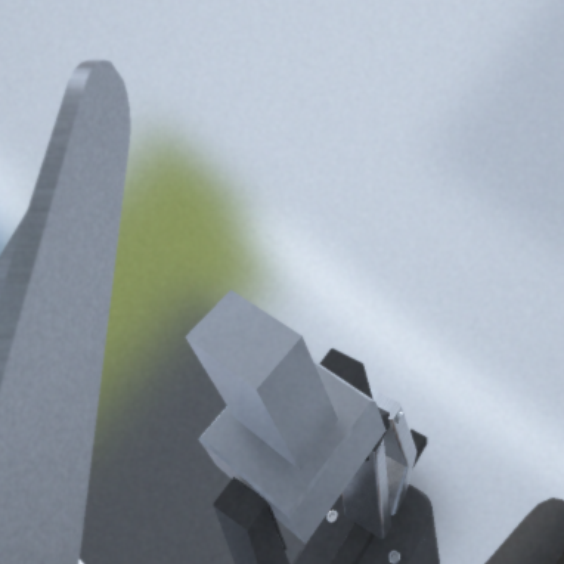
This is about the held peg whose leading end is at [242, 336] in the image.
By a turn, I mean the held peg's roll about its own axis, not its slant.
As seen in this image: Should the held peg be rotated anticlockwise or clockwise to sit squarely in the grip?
Anticlockwise
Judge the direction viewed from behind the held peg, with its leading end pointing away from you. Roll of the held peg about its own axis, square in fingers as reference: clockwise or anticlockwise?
Anticlockwise
